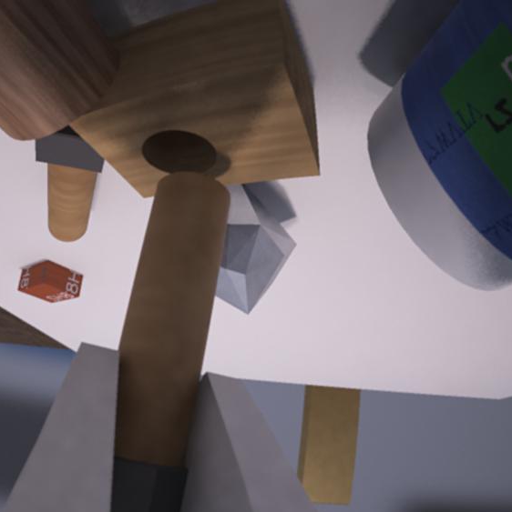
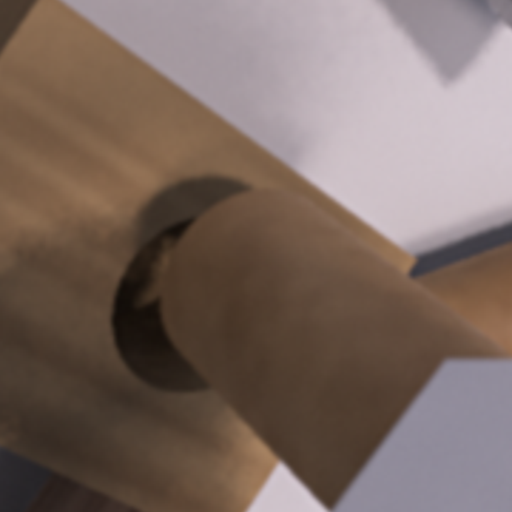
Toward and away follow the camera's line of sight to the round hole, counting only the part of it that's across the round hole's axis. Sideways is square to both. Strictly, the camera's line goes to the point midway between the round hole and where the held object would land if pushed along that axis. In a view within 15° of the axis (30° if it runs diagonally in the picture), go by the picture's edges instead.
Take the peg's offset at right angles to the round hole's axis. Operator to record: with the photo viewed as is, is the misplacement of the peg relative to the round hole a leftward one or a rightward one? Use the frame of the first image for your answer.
Rightward

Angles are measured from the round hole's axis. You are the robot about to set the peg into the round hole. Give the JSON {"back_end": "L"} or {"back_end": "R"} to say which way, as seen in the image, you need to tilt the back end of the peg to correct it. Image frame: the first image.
{"back_end": "R"}

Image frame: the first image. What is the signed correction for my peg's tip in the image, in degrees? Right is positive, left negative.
-4.0°

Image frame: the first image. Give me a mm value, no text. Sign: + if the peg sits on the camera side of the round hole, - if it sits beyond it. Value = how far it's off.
-3

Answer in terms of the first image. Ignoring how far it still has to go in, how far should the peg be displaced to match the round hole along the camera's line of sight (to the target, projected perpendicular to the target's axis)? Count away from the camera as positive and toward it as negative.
-3 mm
